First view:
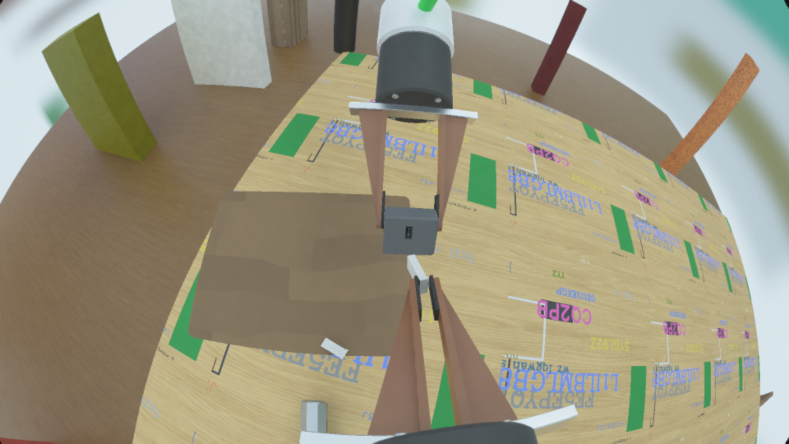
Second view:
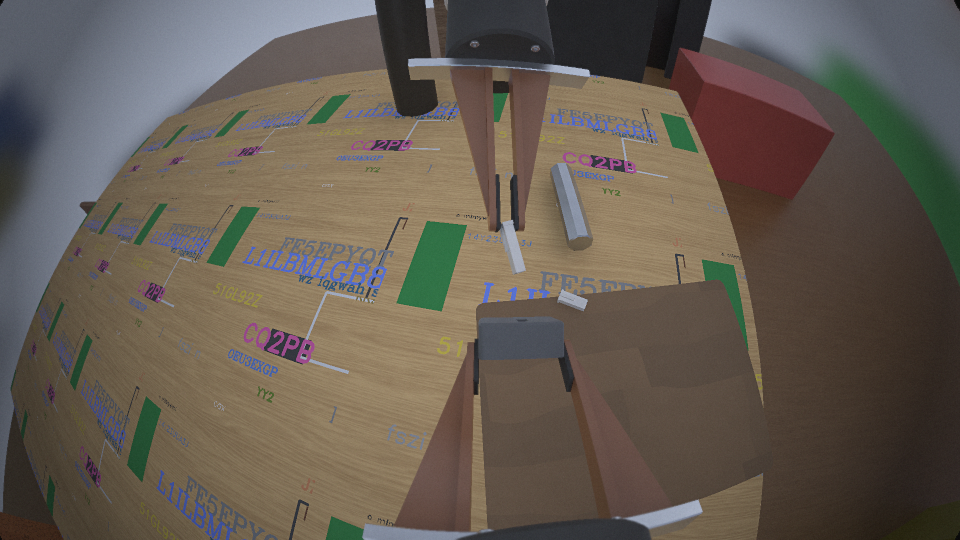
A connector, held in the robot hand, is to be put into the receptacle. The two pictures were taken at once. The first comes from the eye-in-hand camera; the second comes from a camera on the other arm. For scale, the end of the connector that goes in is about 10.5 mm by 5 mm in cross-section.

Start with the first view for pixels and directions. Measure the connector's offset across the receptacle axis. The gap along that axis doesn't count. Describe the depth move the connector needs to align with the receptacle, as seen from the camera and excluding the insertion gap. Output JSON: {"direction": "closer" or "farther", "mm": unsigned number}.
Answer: {"direction": "closer", "mm": 8.1}
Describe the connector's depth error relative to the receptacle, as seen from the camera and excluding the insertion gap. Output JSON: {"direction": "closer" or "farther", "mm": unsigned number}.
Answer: {"direction": "farther", "mm": 8.1}
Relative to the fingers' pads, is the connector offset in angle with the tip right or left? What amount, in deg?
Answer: left, 14 degrees
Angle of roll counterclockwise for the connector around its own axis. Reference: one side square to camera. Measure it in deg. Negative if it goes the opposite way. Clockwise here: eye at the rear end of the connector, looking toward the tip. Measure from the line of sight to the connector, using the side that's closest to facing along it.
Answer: -22
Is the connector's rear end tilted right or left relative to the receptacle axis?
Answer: right
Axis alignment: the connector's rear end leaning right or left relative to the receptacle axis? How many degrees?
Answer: right, 14 degrees
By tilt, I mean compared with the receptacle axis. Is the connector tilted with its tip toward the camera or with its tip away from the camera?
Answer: It's tilted 3° with its tip toward the camera.
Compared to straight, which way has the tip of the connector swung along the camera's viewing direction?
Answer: Toward the camera
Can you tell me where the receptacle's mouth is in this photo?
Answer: (408, 232)
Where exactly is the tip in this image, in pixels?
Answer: (410, 261)
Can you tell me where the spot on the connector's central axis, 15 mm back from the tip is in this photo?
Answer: (417, 274)
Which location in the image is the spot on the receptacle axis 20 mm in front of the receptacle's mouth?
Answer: (410, 248)
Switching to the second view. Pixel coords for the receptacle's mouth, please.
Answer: (522, 320)
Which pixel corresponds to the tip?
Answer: (519, 272)
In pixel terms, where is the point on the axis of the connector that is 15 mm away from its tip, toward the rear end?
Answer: (511, 244)
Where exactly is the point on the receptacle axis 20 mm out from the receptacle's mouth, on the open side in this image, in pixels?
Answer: (521, 279)
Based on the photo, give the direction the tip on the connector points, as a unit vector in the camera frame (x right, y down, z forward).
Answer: [0.26, 0.96, -0.06]
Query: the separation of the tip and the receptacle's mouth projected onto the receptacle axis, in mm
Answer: 23.8 mm
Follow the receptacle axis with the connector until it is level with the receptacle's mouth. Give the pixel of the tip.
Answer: (519, 318)
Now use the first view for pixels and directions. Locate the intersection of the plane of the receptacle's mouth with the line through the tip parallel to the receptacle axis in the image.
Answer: (408, 242)
